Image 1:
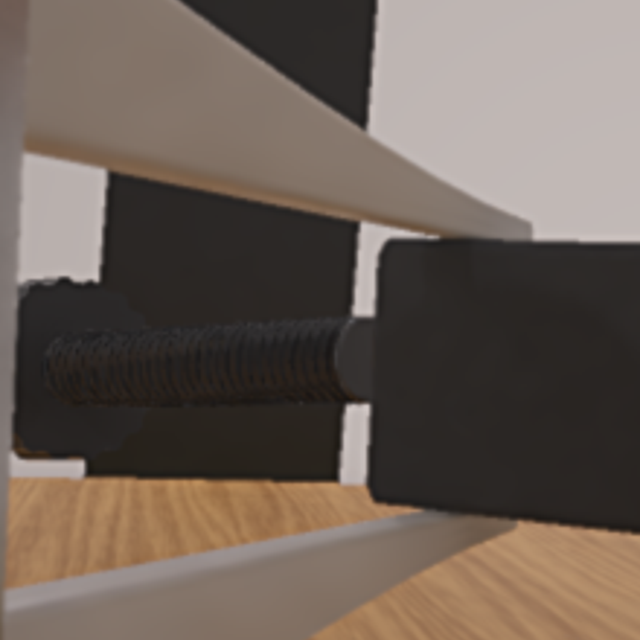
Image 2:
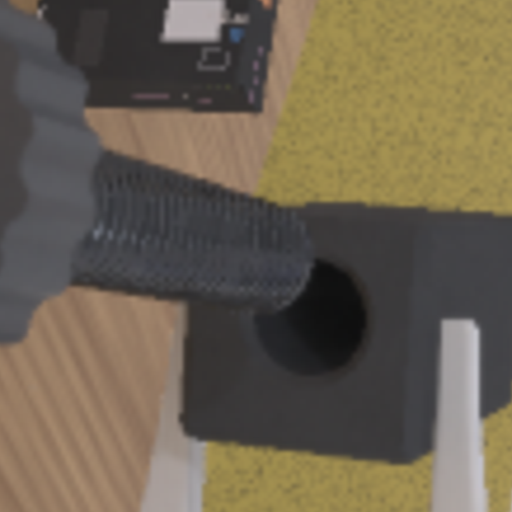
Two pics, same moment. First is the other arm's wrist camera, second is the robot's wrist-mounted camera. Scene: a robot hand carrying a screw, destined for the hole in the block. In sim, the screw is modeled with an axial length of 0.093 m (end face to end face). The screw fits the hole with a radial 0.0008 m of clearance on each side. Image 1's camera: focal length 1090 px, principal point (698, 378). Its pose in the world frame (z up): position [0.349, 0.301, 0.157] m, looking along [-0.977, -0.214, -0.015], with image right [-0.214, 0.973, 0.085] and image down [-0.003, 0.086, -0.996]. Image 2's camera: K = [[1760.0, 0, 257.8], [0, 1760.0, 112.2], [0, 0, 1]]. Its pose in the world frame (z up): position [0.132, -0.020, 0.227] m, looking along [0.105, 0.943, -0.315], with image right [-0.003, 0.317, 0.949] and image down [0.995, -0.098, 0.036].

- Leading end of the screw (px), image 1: (372, 359)
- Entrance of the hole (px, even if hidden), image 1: (442, 364)
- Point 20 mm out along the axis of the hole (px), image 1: (337, 357)
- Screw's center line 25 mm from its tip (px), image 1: (269, 363)
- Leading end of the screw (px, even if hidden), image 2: (261, 257)
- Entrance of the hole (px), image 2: (306, 317)
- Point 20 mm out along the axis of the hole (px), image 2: (260, 328)
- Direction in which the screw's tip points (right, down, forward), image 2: [0.40, 0.17, 0.90]
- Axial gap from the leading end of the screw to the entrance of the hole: 21 mm
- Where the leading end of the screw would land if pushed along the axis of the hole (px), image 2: (308, 251)
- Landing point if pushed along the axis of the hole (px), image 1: (475, 366)

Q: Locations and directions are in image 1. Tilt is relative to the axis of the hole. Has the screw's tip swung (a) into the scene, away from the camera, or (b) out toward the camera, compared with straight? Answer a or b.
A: b

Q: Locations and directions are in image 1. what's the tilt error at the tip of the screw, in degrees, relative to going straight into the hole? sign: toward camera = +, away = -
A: +7.6°

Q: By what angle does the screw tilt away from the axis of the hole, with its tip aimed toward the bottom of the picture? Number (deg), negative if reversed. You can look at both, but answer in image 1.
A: -4.2

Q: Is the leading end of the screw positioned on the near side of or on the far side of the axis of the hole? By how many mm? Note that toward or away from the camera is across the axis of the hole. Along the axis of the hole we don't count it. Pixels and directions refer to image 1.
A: 10 mm to the far side

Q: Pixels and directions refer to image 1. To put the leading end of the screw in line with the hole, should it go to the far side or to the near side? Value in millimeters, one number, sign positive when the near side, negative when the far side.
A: 10
